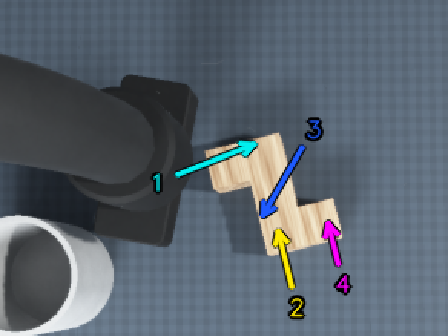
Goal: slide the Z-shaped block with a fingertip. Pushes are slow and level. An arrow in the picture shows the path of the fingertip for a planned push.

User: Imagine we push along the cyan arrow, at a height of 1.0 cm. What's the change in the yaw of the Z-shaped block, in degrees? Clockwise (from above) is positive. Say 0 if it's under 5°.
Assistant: 30
